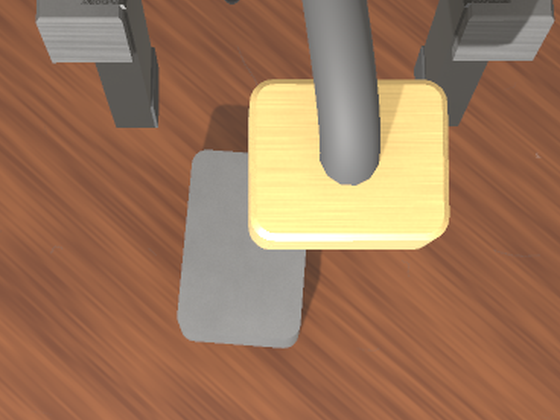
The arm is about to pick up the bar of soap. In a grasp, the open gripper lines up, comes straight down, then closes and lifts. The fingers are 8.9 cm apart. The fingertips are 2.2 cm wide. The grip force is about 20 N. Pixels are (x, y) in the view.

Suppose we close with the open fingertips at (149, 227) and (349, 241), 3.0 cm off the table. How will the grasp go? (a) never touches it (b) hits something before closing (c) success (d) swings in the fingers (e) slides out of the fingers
a
